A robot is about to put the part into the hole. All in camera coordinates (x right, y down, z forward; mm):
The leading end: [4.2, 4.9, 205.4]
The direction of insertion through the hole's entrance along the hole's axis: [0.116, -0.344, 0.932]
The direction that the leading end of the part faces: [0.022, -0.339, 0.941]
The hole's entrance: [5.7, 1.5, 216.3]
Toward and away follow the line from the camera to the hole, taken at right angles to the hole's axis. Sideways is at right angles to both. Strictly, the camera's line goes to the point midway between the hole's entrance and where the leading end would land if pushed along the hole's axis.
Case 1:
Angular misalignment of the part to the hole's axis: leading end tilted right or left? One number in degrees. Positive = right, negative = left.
-5
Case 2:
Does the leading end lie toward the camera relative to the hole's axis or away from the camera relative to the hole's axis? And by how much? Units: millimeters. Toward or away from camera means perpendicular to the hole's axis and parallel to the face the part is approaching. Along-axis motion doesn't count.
toward, 0.6 mm
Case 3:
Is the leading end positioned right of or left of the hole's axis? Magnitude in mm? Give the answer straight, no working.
left, 0.2 mm
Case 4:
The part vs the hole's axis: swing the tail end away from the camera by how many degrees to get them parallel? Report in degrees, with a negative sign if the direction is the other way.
2
